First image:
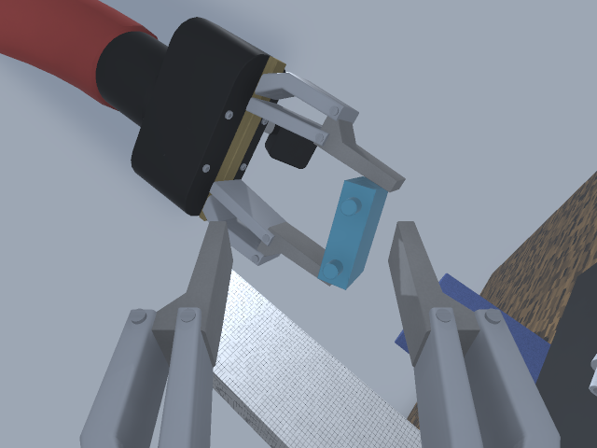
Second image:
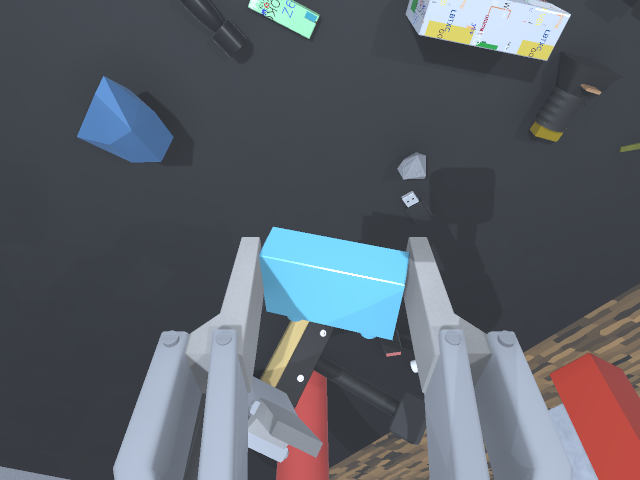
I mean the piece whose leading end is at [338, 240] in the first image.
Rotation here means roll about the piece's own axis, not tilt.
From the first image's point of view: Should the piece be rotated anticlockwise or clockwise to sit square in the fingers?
Clockwise
